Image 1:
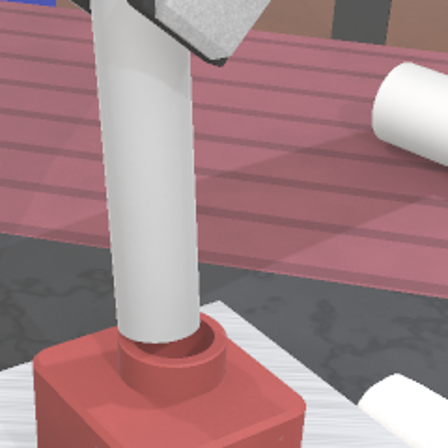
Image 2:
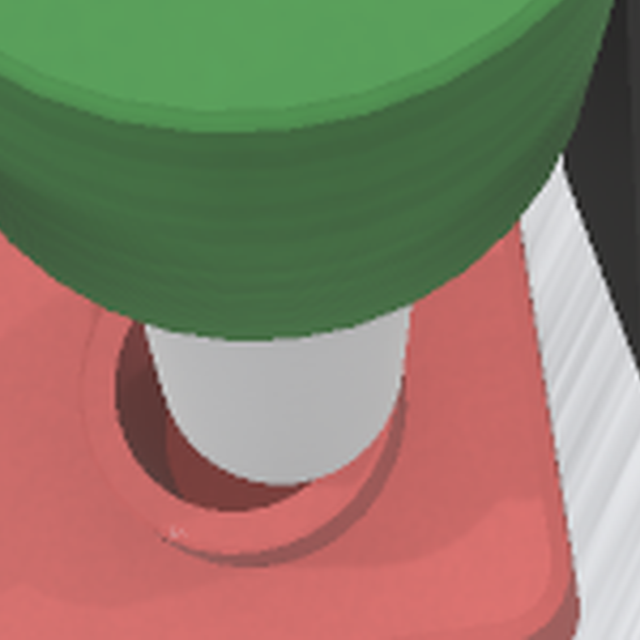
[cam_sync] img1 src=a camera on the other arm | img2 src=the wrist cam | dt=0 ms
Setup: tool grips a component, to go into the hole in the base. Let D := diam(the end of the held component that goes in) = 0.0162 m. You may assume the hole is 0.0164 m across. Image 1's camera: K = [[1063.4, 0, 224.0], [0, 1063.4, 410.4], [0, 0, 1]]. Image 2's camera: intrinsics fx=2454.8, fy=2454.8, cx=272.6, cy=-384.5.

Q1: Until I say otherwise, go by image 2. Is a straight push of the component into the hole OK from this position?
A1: No. Swing the component's top 7° left, pivoting on its tip. Shift the component 3.2 mm left and 1.4 mm down in the image. Then slide it straight in.
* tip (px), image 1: [159, 323]
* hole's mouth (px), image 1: [172, 334]
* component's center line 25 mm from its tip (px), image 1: [151, 202]
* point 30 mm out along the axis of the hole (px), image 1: [177, 193]
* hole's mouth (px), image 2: [235, 382]
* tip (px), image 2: [281, 356]
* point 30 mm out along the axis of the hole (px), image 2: [157, 286]
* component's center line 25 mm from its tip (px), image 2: [274, 263]
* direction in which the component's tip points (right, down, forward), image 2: [0.02, 0.48, 0.88]
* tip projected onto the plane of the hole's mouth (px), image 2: [283, 359]
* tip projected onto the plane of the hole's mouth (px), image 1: [158, 328]
